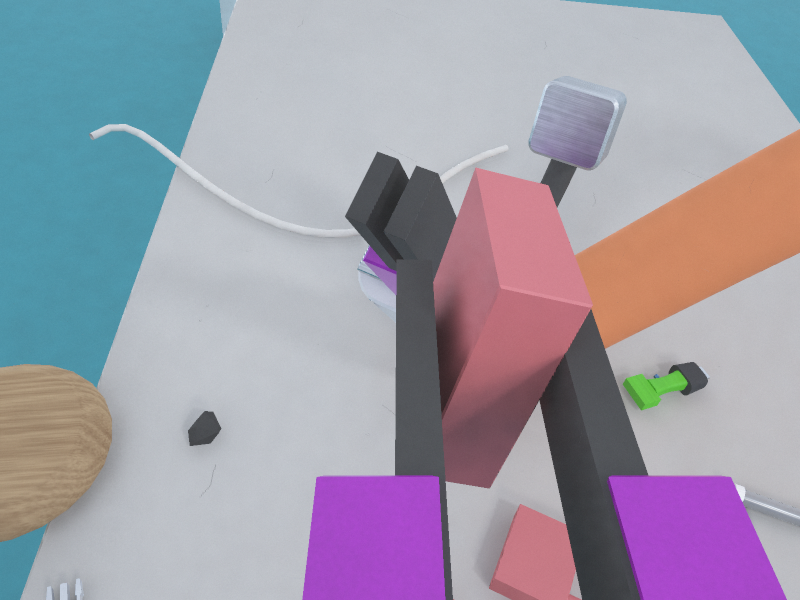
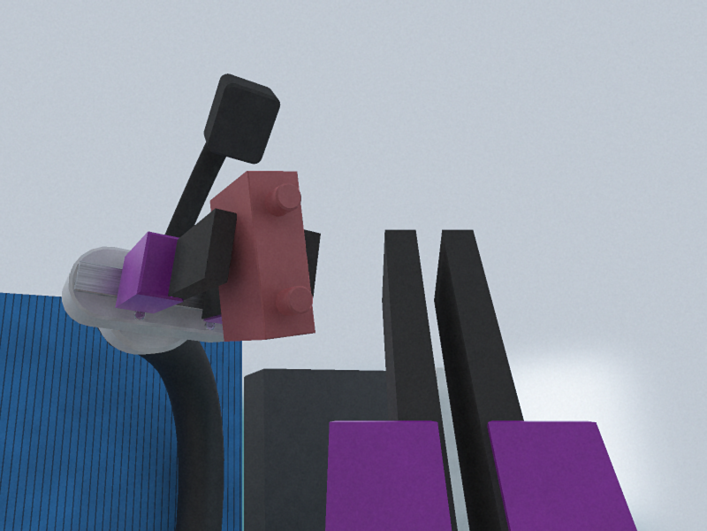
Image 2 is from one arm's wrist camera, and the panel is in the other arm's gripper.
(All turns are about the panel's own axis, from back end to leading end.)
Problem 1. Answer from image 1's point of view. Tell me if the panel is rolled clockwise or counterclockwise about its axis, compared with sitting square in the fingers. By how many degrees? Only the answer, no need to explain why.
Clockwise, 15°

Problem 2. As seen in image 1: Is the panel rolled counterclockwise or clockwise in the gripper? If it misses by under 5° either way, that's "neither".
Clockwise
